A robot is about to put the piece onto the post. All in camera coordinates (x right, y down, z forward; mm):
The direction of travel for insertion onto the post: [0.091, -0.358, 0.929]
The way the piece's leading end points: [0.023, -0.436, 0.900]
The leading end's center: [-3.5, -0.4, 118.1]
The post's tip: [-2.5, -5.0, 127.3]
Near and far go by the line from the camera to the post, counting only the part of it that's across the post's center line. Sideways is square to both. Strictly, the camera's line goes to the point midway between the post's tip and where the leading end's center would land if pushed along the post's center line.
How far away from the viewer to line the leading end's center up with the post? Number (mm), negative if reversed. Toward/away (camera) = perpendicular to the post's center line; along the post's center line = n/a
-1.0

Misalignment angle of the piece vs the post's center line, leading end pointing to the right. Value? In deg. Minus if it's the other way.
-5.1

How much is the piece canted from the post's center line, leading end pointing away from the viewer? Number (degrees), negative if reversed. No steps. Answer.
-3.3
